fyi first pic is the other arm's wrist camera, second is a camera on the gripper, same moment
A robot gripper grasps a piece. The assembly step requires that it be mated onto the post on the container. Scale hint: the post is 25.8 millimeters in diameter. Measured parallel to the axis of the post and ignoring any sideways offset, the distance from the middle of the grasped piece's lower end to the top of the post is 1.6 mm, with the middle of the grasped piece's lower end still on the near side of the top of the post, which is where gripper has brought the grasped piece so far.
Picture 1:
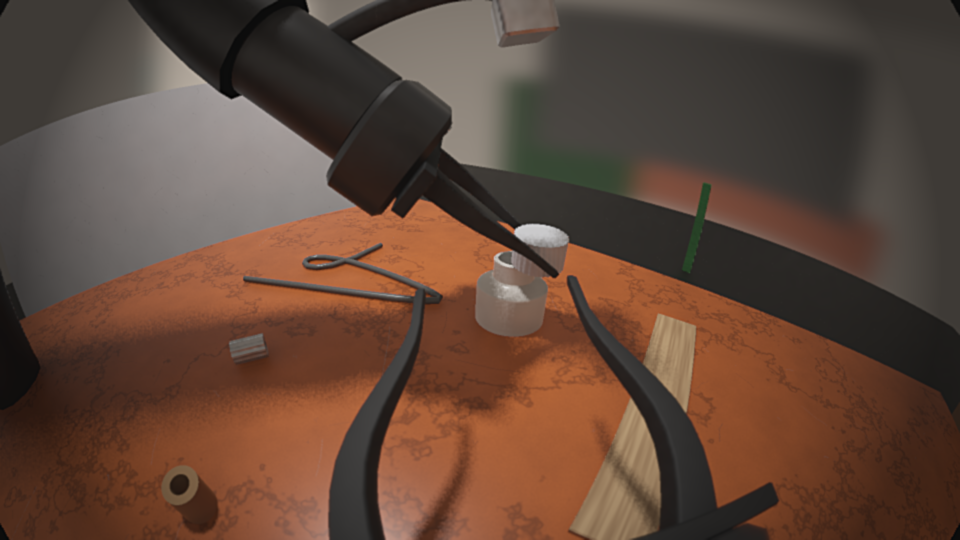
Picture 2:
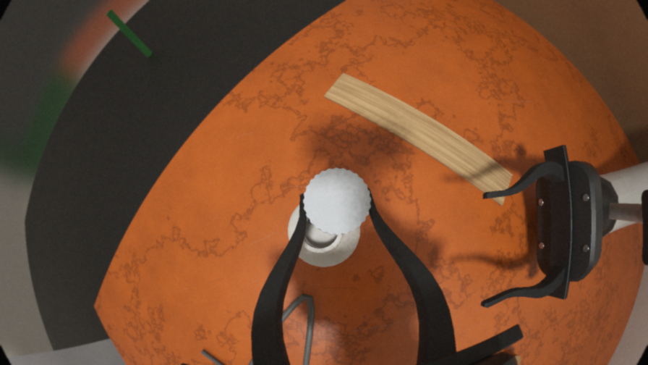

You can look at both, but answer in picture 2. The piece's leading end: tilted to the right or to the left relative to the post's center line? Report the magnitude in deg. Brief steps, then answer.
Leading end at [336, 206]
10 mm back along its center line: [336, 203]
If it were straight, that would be at [334, 203]
The difference has a component of 1.9 px to the right
At about 2.01 px/mm, that's 1.9 / 2.01 = 0.9 mm
Its tail end leans asin(0.9 / 10) = 5° that way, so its leading end points to the left
Answer: Left, 5°
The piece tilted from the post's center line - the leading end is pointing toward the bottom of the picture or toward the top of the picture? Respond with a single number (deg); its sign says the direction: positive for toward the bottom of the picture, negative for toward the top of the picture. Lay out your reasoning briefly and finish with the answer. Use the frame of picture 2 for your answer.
Leading end at [336, 206]
10 mm back along its center line: [336, 203]
If it were straight, that would be at [334, 203]
The difference has a component of 0.1 px toward the top of the picture
At about 1.99 px/mm, that's 0.1 / 1.99 = 0.1 mm
Its tail end leans asin(0.1 / 10) = 1° that way, so its leading end points toward the bottom of the picture
Answer: +1
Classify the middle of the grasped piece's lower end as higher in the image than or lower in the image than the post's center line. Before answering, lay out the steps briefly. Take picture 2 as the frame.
Leading end at [336, 206], post at [319, 229]
Gap along the axis ≈ 1.6 mm
Pushed straight on, it lands at [336, 206]
Its miss has a component of 22.5 px toward the top of the picture
Scale that way ≈ 1.83 px/mm
Offset = 22.5 / 1.83 = 12.3 mm
Answer: Higher
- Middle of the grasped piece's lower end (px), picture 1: [537, 263]
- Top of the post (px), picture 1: [515, 258]
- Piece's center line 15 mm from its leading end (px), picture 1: [541, 240]
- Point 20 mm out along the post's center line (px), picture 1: [518, 227]
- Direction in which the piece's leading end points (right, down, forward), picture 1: [-0.05, 0.86, 0.51]
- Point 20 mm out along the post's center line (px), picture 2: [313, 227]
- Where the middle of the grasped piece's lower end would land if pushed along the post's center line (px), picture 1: [537, 265]
